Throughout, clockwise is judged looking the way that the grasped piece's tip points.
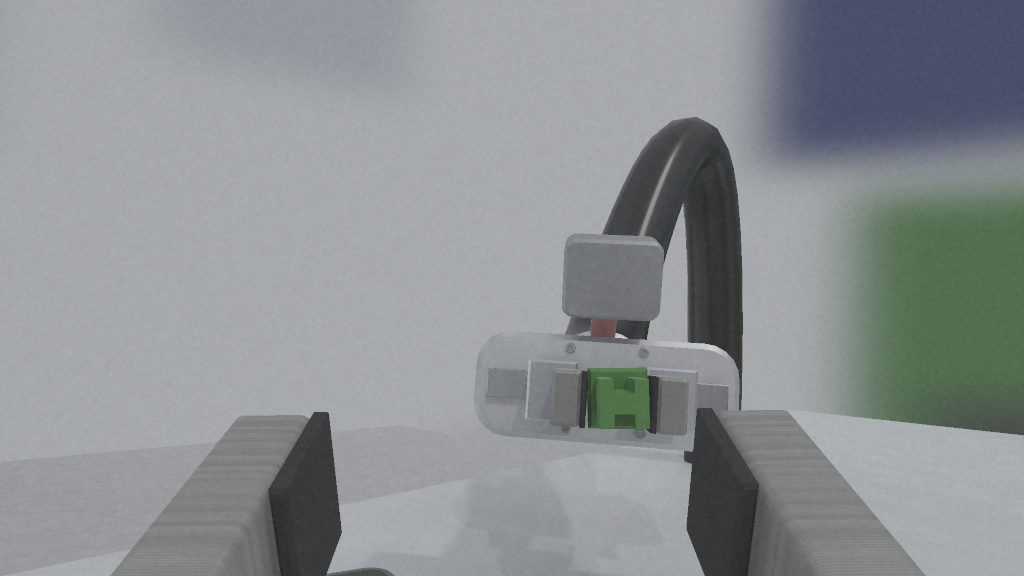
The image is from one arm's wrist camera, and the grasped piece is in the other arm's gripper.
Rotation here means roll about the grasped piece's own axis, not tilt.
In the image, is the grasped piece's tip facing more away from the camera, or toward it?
toward
